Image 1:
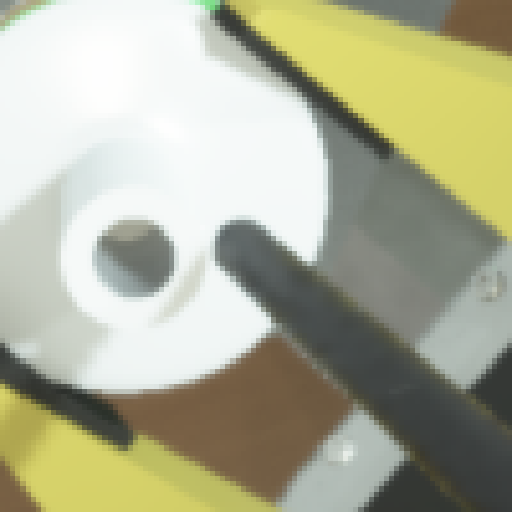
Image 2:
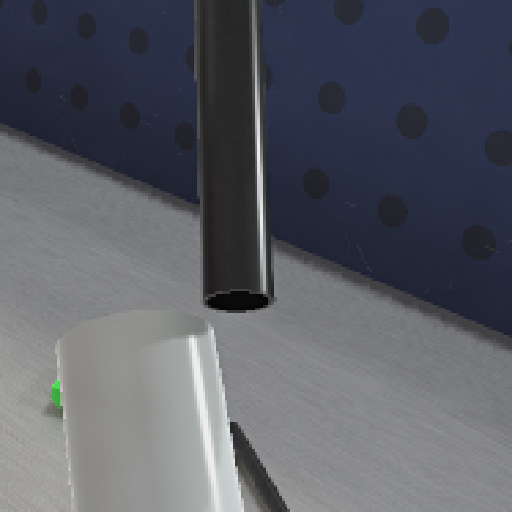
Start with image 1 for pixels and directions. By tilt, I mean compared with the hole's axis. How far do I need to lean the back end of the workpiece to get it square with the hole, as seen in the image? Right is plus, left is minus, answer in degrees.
-8°
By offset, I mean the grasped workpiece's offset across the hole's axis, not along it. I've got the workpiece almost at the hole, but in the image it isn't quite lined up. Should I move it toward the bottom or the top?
bottom
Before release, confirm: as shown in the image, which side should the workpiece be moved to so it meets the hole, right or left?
Left
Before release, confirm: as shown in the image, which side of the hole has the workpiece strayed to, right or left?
Right
